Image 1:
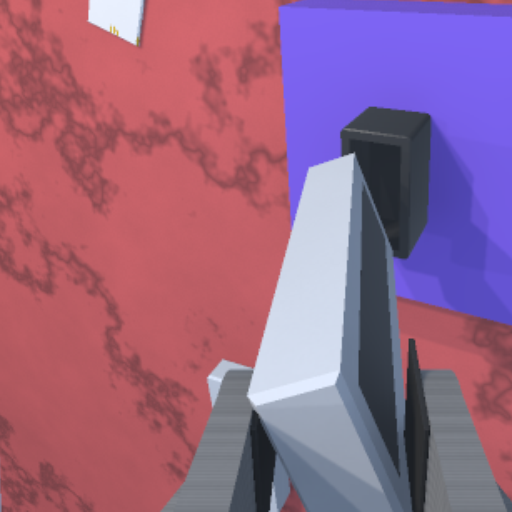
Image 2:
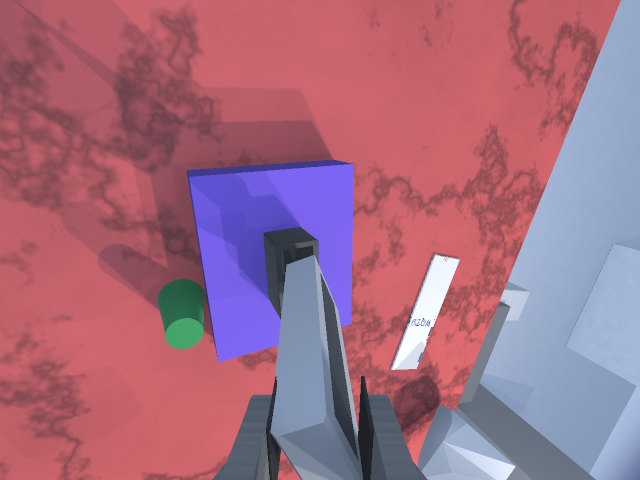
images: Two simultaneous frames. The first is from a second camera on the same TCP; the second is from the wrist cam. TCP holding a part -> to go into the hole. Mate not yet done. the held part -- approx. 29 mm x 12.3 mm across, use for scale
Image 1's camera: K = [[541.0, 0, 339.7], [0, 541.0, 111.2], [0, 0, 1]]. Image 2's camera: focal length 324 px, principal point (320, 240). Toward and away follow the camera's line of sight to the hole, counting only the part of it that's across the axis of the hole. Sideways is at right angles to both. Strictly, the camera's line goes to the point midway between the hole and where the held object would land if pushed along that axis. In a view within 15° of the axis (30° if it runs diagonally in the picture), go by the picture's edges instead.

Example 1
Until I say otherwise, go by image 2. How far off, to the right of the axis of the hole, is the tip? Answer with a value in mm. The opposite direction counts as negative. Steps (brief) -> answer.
Tip at (313, 287), hole at (299, 280)
Gap along the axis ≈ 8.4 mm
Pushed straight in, it lands at (305, 278)
Its miss has a component of 6.2 px right
Scale that way ≈ 2.25 px/mm
Offset = 6.2 / 2.25 = 2.8 mm
Final answer: 2.8

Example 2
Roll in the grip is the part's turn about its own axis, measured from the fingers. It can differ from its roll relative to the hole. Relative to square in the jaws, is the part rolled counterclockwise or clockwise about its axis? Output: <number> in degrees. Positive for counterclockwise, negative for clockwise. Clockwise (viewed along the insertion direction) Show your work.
Across its tip, its midline runs from (301, 290) to (324, 283)
Square in the fingers, that would run from (301, 287) to (325, 286)
So it's rolled about 21° counterclockwise
Final answer: 21

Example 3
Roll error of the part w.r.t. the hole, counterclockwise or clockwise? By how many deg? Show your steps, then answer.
Across its tip, its midline runs from (301, 290) to (324, 283)
Matched to the hole, that would run from (301, 287) to (325, 286)
So it's rolled about 20° counterclockwise
Final answer: 20° counterclockwise

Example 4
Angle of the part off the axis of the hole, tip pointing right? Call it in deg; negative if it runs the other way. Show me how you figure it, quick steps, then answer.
Tip at (313, 287)
50 mm back along its center line: (318, 378)
If it were straight, that would be at (378, 360)
The difference has a component of 57.2 px left
At about 3.5 px/mm, that's 57.2 / 3.5 = 16.3 mm
Its back end leans asin(16.3 / 50) = 19° that way, so its tip points right
Final answer: 19
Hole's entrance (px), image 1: (374, 195)
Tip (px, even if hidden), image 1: (351, 208)
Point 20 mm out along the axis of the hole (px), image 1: (345, 232)
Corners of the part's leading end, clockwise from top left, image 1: (314, 168), (352, 156), (387, 246), (350, 257)
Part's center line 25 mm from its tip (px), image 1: (348, 260)
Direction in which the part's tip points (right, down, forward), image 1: [0.05, -0.28, 0.96]
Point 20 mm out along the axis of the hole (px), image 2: (316, 301)
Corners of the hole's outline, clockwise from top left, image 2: (281, 251), (313, 245), (314, 307), (285, 314)
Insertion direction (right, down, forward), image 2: [-0.40, -0.31, 0.86]
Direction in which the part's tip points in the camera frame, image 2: [-0.05, -0.39, 0.92]
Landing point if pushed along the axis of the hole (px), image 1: (363, 194)

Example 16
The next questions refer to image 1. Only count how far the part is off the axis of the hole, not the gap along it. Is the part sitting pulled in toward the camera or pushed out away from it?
Pushed out away from the camera, 1.9 mm.

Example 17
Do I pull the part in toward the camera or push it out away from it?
Pull it in toward the camera, 1.9 mm.

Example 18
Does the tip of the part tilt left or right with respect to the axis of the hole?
Left

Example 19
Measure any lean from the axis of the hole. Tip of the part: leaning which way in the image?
Left
